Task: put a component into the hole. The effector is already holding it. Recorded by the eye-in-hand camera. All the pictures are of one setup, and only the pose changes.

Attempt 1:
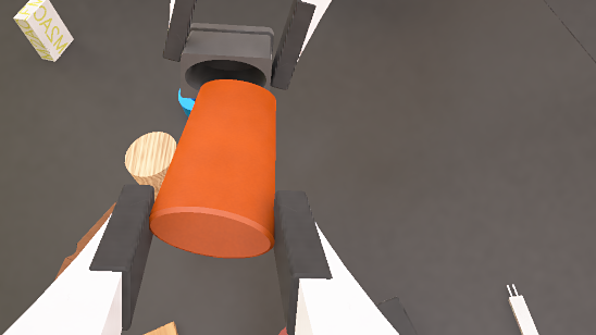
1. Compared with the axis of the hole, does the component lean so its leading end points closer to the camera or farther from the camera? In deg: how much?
Farther, 2°
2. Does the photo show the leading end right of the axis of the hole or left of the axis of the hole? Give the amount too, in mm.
Right, 5.8 mm
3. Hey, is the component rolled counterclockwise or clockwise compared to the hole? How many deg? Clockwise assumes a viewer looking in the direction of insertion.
Clockwise, 6°
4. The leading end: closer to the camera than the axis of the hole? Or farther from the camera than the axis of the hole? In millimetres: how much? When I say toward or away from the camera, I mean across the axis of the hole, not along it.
Farther, 3.2 mm
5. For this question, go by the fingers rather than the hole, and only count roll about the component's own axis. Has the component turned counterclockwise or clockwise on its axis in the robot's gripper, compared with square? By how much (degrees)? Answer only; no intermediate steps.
Clockwise, 6°

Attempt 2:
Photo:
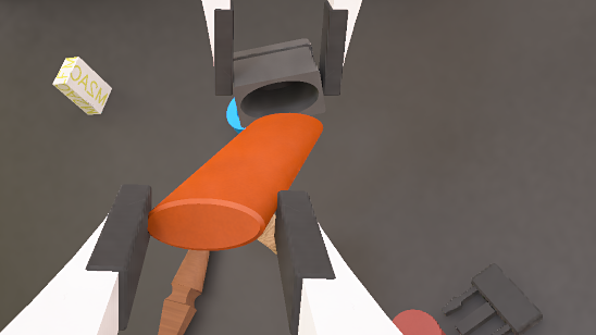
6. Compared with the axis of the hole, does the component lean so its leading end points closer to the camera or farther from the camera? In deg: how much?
Farther, 15°
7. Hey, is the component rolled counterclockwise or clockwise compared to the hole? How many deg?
Clockwise, 3°
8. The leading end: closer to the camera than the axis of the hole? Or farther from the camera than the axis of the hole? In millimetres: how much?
Farther, 5.1 mm
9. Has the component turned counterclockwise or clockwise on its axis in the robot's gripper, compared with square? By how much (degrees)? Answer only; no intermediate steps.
Counterclockwise, 10°

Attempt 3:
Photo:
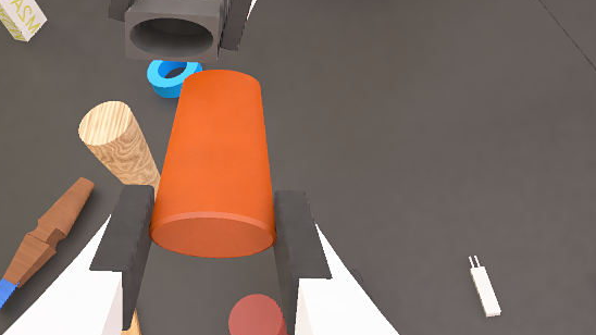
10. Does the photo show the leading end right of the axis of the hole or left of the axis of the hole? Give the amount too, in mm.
Right, 24.1 mm
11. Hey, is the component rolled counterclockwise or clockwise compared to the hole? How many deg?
0°
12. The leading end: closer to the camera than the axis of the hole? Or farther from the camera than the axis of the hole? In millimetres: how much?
Farther, 9.7 mm
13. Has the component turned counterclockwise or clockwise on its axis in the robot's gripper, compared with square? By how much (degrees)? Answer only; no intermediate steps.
0°

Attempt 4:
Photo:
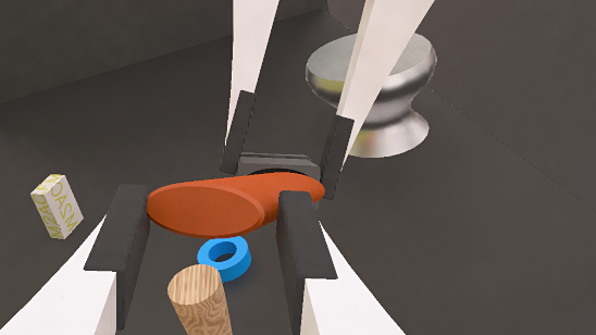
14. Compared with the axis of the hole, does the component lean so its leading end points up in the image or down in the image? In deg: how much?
Down, 5°
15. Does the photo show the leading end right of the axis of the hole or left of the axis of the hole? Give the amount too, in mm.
Right, 0.4 mm
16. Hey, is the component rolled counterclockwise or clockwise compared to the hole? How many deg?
0°
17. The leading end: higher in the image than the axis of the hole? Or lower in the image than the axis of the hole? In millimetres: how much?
Higher, 2.6 mm
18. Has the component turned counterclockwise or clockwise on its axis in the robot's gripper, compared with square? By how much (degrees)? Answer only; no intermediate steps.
Clockwise, 1°

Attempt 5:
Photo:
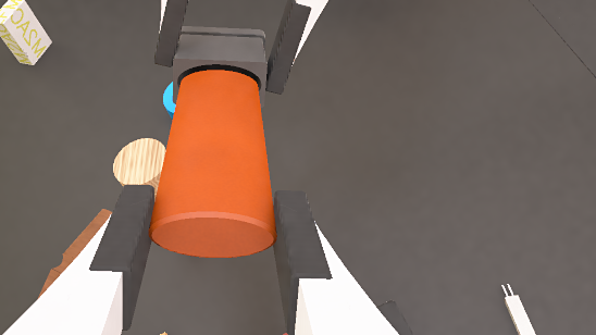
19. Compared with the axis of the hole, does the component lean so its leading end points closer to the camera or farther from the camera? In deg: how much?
0°
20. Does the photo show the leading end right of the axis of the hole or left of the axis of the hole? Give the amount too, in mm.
0.0 mm
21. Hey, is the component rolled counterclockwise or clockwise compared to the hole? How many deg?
0°
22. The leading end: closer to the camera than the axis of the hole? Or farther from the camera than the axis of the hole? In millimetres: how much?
0.0 mm
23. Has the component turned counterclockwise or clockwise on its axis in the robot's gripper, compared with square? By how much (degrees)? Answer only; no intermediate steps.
0°

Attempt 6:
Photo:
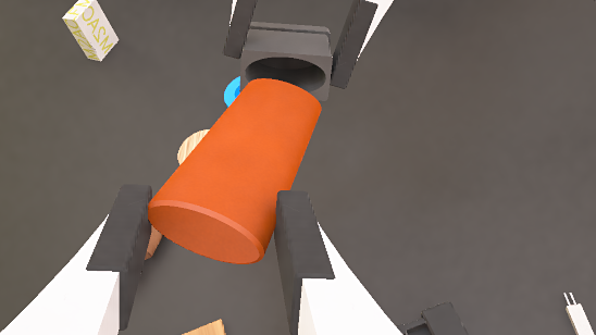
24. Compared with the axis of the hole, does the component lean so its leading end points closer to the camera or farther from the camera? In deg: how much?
Farther, 2°
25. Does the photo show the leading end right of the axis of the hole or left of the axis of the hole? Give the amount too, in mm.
Left, 0.2 mm
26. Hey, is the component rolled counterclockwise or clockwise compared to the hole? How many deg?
Clockwise, 11°
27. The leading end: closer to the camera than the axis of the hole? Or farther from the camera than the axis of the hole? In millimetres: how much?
Farther, 3.9 mm
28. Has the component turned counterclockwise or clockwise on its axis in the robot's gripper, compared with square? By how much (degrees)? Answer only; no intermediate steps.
Clockwise, 11°

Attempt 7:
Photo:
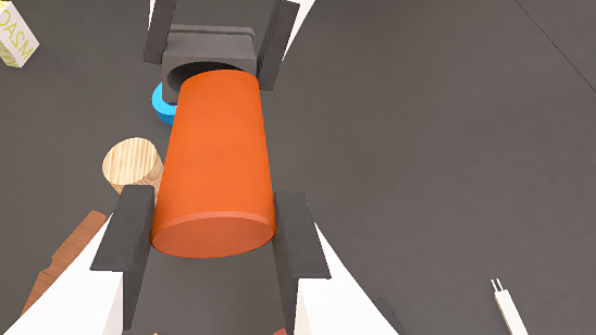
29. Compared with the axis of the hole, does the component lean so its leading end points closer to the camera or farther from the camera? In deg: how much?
0°
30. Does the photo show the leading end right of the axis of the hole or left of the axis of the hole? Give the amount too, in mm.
Right, 4.1 mm
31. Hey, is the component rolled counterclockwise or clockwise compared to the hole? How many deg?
Counterclockwise, 9°
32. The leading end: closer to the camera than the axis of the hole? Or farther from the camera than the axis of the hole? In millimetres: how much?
Farther, 1.1 mm
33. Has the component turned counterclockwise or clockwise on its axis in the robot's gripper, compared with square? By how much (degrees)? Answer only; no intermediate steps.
Counterclockwise, 9°

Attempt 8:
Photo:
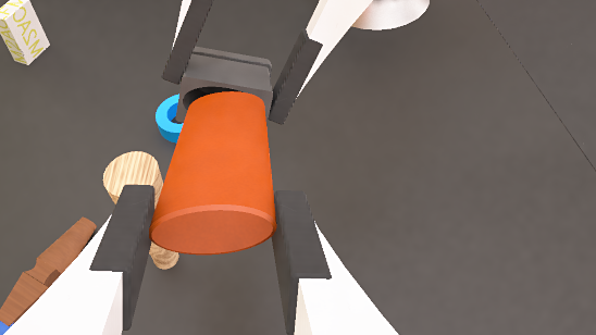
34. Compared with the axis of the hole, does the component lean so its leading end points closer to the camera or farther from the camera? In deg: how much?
Farther, 3°
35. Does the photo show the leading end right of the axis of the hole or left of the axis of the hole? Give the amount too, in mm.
Right, 0.9 mm
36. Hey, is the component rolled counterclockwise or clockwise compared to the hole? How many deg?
Counterclockwise, 15°
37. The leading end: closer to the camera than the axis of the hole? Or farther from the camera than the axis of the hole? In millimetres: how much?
Closer, 0.4 mm
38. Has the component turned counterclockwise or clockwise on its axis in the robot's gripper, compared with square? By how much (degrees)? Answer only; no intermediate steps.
Counterclockwise, 8°
